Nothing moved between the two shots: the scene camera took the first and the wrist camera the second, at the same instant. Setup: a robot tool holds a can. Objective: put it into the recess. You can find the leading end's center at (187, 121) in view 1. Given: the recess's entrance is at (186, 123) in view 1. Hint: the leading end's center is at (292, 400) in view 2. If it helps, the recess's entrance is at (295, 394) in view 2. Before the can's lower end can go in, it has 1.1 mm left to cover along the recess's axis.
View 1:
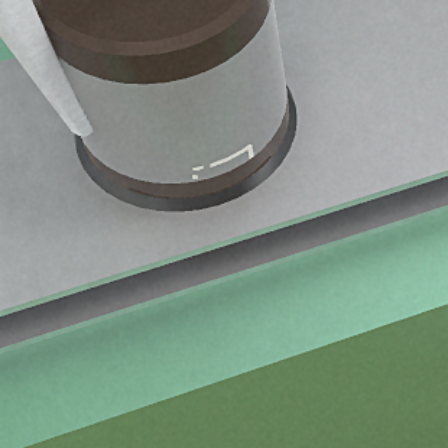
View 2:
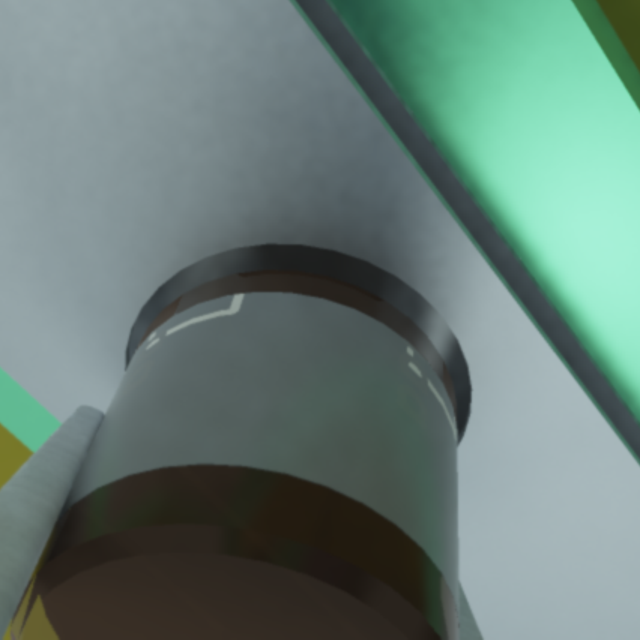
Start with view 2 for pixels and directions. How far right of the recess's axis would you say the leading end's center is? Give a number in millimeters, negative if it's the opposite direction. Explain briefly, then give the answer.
Leading end at (292, 400), recess at (295, 394)
Gap along the axis ≈ 1.1 mm
Pushed straight in, it lands at (293, 396)
Its miss has a component of 1.0 px left
Scale that way ≈ 6.0 px/mm
Offset = 1.0 / 6.0 = 0.2 mm
So: -0.2
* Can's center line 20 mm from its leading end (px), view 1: (173, 68)
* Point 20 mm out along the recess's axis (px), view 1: (172, 69)
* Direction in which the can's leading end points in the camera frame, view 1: [-0.02, 0.51, 0.86]
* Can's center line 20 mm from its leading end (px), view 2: (273, 488)
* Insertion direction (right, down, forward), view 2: [0.12, -0.54, 0.84]
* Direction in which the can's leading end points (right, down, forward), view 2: [0.12, -0.54, 0.83]
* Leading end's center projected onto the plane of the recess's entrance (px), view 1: (188, 124)
